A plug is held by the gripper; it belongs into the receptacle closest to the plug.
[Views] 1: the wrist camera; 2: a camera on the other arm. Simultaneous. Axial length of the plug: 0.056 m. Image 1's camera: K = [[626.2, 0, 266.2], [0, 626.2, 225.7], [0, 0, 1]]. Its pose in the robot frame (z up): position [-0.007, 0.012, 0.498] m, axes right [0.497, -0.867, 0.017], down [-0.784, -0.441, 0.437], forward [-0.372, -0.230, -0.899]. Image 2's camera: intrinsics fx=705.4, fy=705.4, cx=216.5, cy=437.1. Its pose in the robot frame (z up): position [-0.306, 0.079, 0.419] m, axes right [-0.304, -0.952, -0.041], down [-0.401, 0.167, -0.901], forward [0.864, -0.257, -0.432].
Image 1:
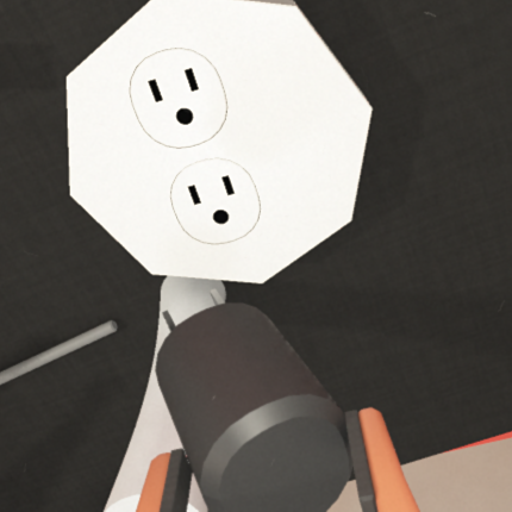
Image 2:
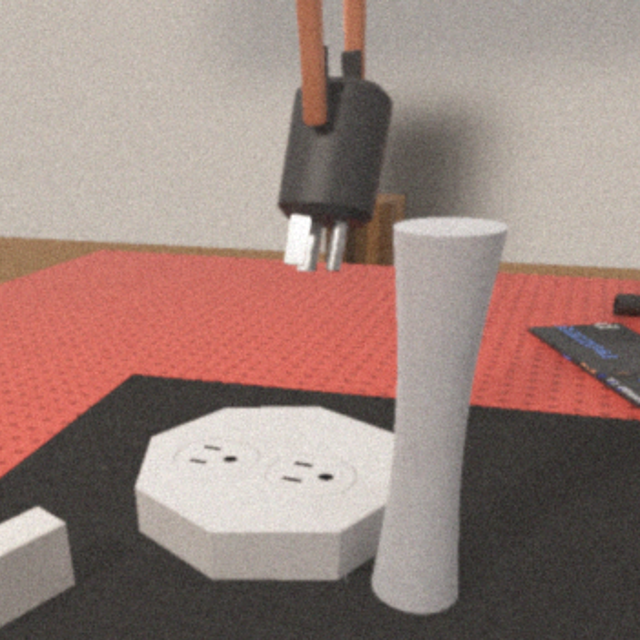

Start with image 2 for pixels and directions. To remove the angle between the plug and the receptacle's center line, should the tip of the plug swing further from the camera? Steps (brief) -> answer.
If it were straight, the plug would be seen about 78° from end-on
It's seen about 97° from end-on
Its rear end leans 97 - 78 = 19° further from the camera, so its tip points nearer to the camera
=> yes
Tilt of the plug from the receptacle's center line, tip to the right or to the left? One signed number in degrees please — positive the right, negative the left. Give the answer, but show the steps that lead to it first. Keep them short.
Tip at (315, 269)
50 mm back along its center line: (341, 111)
If it were straight, that would be at (318, 101)
The difference has a component of 24.7 px to the right
At about 3.29 px/mm, that's 24.7 / 3.29 = 7.5 mm
Its rear end leans asin(7.5 / 50) = 9° that way, so its tip points to the left
=> -9
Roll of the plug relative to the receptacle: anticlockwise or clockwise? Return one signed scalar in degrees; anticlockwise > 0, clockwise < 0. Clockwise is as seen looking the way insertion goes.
-1
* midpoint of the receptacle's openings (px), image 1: (215, 202)
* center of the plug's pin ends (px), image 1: (198, 325)
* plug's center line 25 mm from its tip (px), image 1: (230, 381)
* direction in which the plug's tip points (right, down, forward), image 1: [-0.37, -0.34, 0.86]
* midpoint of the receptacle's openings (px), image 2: (310, 474)
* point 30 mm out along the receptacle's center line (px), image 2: (312, 400)
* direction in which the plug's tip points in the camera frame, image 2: [-0.15, 0.98, 0.13]
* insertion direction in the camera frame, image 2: [0.04, 0.90, 0.43]
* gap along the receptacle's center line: 76.4 mm
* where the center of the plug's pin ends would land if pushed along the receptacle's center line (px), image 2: (311, 474)
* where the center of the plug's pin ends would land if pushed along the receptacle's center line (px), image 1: (215, 203)
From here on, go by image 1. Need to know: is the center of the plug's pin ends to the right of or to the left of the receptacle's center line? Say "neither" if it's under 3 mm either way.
neither
